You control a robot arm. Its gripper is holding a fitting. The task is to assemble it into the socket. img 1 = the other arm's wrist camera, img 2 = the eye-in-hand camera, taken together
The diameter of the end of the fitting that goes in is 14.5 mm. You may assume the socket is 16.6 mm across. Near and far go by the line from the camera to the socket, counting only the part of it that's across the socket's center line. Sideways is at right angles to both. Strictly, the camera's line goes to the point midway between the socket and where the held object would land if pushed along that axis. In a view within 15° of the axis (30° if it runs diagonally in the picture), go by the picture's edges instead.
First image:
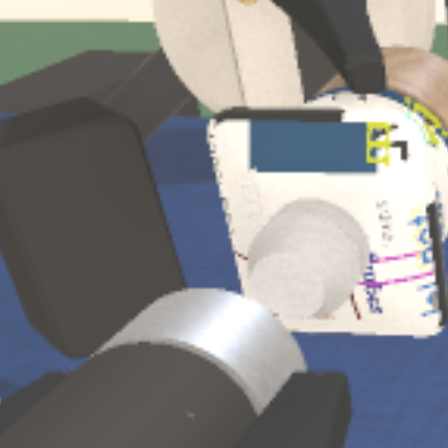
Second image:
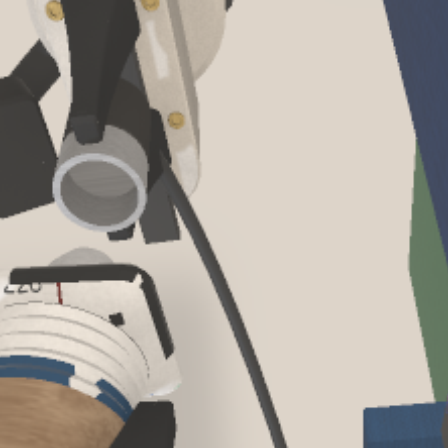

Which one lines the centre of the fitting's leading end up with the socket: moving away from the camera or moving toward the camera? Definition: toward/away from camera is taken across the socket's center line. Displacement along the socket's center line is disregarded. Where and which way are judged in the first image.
Toward

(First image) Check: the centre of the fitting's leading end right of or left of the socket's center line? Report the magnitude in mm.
Left, 0.4 mm

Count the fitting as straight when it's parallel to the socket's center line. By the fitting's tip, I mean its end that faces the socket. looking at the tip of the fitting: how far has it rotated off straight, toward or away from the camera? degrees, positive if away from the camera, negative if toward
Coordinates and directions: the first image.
+8°

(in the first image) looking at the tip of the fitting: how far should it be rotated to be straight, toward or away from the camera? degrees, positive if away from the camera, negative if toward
-8°
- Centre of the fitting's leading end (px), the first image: (287, 286)
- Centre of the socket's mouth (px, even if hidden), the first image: (216, 372)
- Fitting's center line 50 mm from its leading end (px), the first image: (394, 147)
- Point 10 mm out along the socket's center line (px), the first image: (248, 336)
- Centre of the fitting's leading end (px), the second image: (90, 267)
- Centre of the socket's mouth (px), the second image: (99, 194)
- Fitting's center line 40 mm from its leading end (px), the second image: (39, 435)
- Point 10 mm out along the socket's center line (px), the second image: (96, 219)
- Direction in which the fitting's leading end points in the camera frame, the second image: [-0.02, -0.76, 0.65]
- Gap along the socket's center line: 28.6 mm
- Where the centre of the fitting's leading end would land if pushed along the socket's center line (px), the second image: (101, 189)
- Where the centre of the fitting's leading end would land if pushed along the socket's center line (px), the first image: (206, 378)

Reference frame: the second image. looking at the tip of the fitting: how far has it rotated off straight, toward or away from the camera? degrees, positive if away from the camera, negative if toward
-7°
